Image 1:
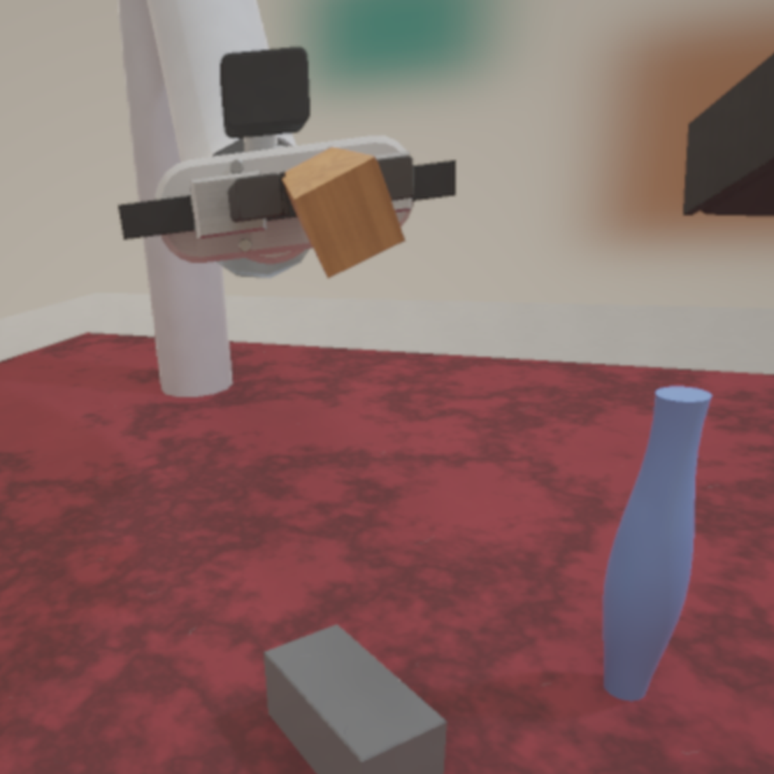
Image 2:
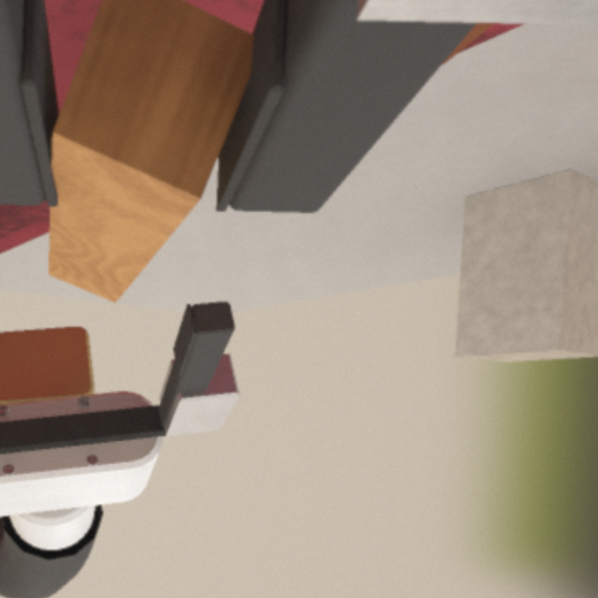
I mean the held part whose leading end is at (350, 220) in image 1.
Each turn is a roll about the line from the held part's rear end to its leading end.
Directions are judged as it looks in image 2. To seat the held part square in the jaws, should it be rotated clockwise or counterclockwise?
Counterclockwise
